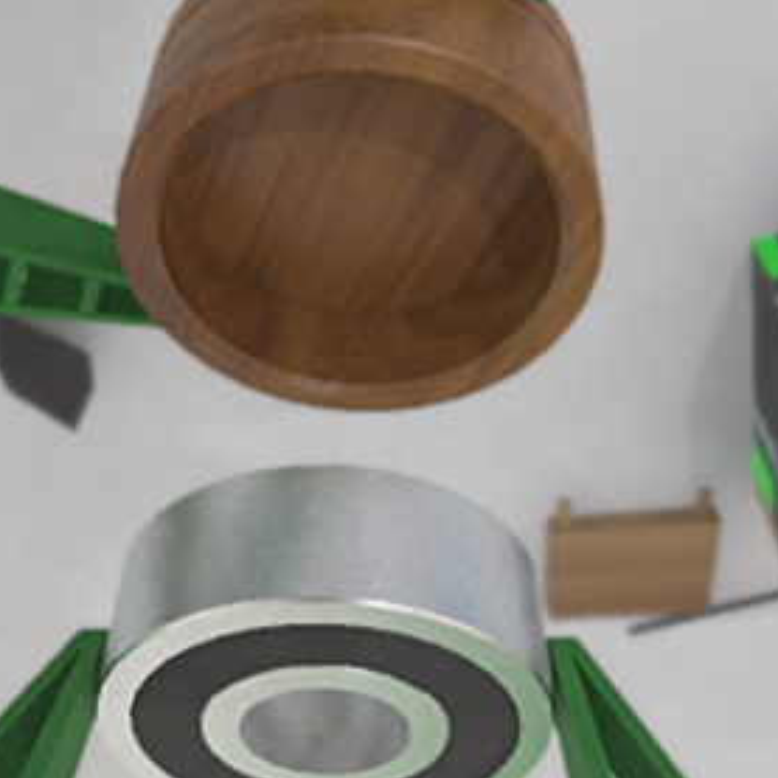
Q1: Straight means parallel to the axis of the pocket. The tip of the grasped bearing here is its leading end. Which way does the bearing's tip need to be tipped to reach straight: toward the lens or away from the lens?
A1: Toward the lens, by 5°.
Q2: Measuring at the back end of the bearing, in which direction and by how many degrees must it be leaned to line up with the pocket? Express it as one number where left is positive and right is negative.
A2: +2°
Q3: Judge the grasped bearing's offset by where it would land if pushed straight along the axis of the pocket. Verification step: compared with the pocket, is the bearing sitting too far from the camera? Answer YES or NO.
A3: YES
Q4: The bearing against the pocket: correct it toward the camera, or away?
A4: toward the camera
